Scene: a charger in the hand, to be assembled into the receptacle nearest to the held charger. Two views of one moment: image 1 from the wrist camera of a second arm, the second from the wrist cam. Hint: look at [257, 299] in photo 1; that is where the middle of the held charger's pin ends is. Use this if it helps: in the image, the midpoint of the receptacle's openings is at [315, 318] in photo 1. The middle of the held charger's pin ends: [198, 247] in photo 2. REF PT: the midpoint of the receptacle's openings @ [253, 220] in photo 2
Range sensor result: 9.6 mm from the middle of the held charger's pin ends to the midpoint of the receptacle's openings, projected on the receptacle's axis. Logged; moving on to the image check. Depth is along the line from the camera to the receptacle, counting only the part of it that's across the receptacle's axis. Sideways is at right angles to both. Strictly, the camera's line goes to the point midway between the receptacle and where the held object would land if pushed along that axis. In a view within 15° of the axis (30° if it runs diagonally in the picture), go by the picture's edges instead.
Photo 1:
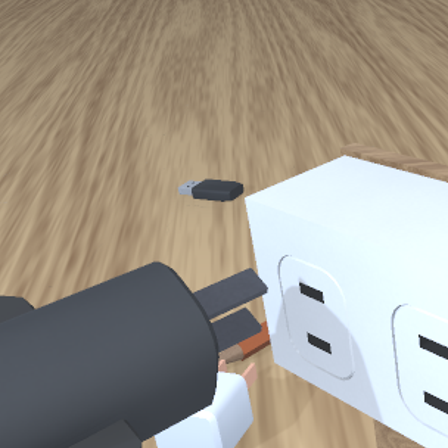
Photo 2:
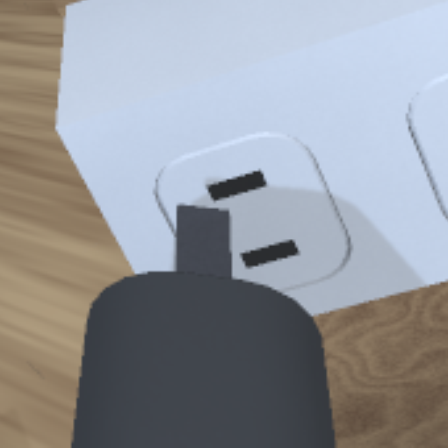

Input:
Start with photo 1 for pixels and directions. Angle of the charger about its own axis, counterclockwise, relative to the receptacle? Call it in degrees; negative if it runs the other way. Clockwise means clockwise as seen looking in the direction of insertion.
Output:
-26
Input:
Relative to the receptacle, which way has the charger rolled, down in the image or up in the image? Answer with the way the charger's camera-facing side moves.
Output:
down
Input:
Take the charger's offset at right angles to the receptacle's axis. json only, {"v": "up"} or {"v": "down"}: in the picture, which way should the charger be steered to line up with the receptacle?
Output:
{"v": "down"}
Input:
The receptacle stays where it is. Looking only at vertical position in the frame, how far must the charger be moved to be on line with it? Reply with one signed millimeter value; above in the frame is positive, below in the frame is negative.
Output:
-9 mm
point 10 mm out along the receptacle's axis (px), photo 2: [263, 279]
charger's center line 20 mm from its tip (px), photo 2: [198, 395]
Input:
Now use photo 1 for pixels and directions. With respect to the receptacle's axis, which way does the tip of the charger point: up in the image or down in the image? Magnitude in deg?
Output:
down, 3°
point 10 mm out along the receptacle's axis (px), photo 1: [278, 339]
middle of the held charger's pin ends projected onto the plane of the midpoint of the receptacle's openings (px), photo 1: [293, 280]
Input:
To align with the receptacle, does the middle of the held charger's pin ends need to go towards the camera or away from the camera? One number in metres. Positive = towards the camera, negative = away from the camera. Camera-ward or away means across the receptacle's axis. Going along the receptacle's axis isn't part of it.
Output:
0.000
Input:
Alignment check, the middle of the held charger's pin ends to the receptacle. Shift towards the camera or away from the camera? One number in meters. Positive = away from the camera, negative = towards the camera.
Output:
0.000
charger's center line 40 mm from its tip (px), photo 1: [64, 390]
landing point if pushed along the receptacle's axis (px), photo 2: [193, 192]
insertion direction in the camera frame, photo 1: [0.68, -0.35, 0.65]
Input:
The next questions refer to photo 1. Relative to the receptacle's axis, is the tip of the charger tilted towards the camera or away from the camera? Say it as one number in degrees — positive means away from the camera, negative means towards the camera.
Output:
-4
